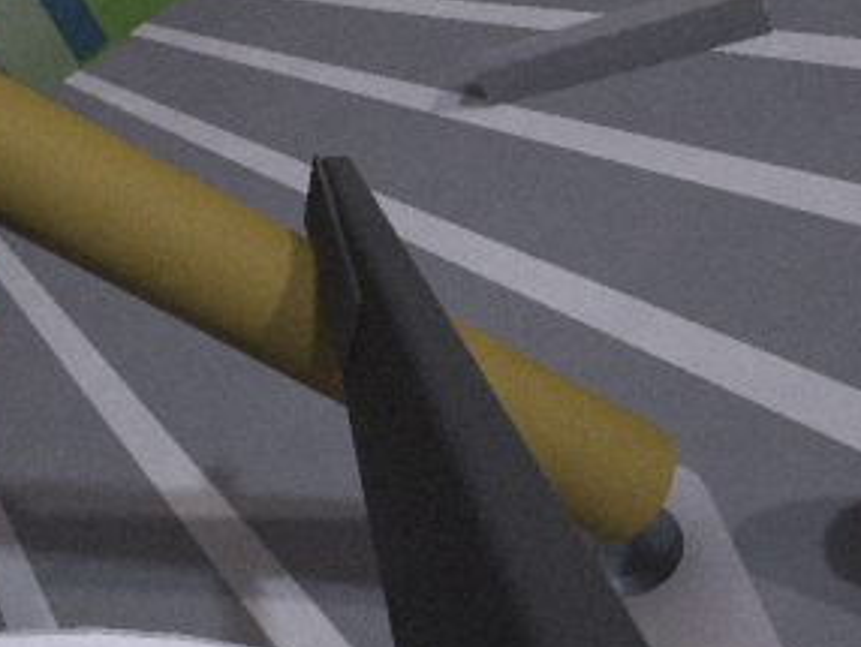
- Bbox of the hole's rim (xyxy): [548, 495, 683, 599]
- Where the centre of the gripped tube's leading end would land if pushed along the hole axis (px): [642, 516]
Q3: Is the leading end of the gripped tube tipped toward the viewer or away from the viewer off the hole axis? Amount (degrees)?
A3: 6 degrees toward
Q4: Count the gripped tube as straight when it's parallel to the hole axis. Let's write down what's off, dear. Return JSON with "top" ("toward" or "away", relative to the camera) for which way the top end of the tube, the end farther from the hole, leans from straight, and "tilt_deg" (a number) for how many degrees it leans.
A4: {"top": "away", "tilt_deg": 6}
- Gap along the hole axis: 8.7 mm
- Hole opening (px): [613, 545]
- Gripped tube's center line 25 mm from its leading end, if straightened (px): [577, 377]
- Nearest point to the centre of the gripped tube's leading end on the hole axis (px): [597, 512]
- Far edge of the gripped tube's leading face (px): [609, 442]
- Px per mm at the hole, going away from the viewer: 4.8
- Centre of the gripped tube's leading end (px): [626, 482]
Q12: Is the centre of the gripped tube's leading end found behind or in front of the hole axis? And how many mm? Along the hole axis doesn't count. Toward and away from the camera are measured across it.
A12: 4.1 mm behind
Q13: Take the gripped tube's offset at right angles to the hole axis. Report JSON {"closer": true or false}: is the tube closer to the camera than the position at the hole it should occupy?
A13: {"closer": false}
